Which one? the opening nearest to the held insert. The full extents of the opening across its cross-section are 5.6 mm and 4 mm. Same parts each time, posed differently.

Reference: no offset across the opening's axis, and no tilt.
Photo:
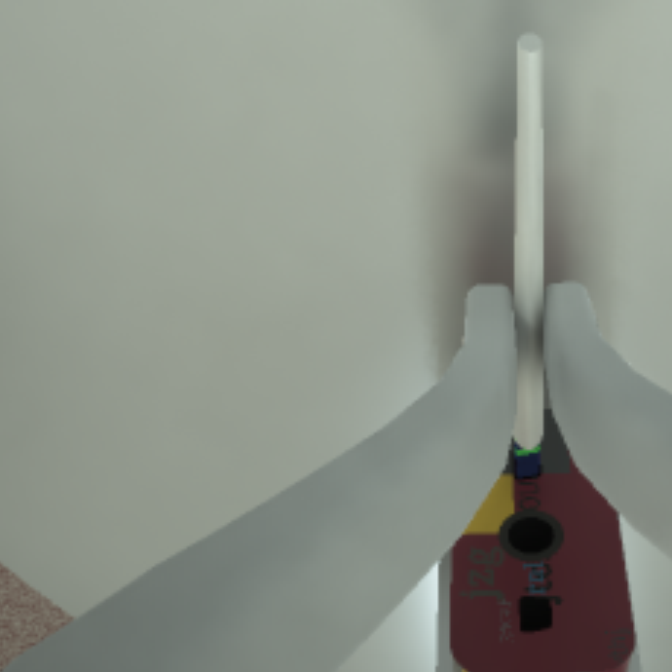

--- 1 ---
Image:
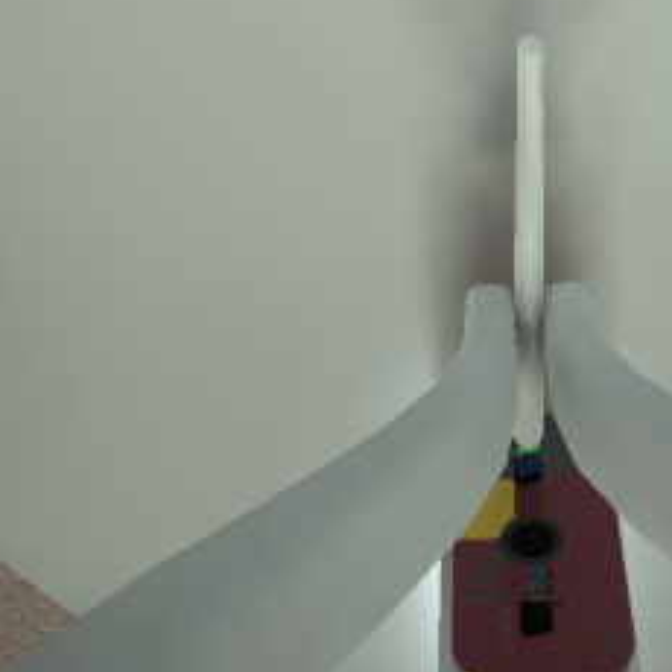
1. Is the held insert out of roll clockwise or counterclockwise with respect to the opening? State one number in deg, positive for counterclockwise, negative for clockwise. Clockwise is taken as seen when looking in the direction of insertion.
0.0
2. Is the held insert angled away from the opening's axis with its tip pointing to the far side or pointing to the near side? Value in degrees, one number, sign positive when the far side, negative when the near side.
0.2

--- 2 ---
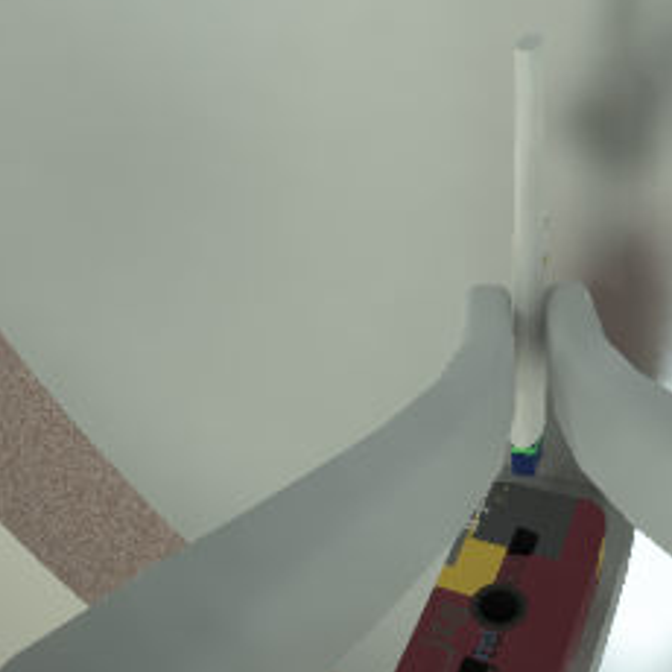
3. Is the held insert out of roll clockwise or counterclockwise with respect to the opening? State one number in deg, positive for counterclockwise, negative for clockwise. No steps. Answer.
0.1
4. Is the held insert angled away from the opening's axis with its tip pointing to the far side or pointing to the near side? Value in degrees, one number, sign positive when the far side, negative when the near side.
-2.9

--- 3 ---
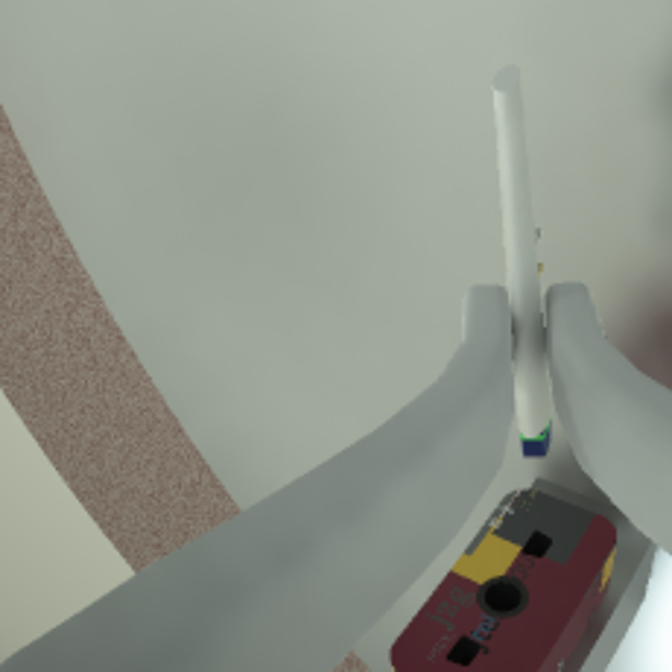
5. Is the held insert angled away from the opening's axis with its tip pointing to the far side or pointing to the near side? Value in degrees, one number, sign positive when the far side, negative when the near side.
8.4

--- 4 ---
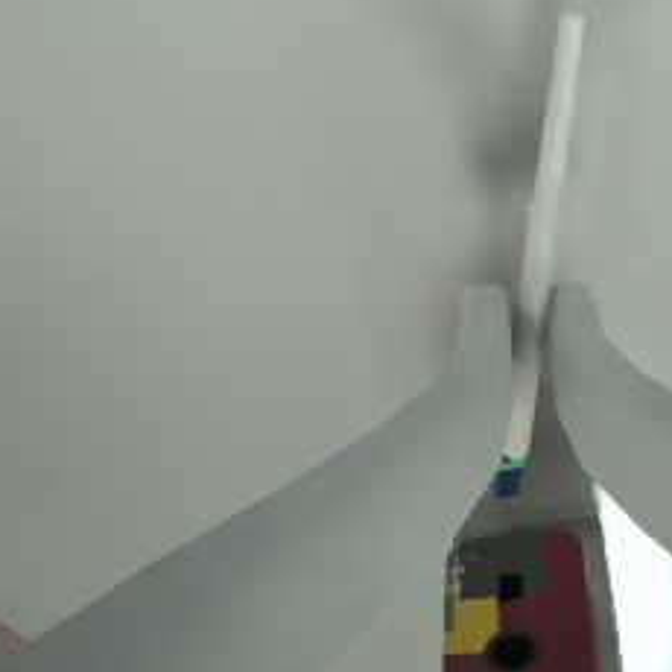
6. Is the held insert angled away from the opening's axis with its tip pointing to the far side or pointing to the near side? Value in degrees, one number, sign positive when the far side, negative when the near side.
-5.1

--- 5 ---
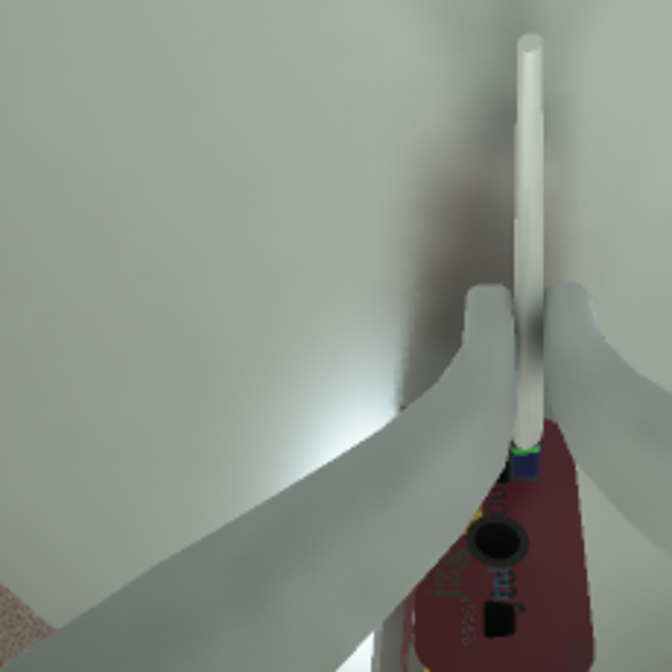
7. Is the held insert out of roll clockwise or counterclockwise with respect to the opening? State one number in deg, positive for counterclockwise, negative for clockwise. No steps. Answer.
-9.1
